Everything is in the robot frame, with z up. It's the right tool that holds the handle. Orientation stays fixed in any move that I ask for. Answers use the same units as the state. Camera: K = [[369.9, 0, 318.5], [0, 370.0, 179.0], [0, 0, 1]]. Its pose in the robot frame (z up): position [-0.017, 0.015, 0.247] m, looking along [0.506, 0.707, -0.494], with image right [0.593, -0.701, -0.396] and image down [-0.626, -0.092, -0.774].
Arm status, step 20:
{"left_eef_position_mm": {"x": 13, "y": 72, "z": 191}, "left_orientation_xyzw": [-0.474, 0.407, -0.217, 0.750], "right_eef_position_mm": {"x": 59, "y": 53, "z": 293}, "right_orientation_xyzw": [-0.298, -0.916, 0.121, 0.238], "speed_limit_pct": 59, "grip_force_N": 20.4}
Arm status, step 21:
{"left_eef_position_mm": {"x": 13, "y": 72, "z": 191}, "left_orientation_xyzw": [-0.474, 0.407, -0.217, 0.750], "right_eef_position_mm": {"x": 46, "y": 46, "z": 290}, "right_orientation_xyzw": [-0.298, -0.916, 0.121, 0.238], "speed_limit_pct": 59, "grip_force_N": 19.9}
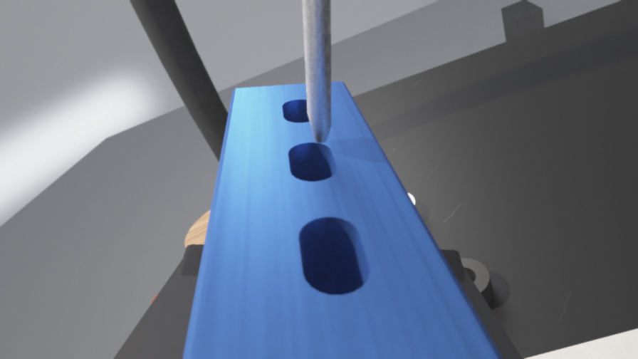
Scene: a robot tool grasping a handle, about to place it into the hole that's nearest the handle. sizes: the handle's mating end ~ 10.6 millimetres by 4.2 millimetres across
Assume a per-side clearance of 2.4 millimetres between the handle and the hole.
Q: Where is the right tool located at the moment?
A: {"x": 46, "y": 46, "z": 290}
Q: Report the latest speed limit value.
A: 59%
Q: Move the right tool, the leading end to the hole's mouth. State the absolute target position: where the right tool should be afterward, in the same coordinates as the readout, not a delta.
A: {"x": 40, "y": 44, "z": 288}
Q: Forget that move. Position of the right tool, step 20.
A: {"x": 59, "y": 53, "z": 293}
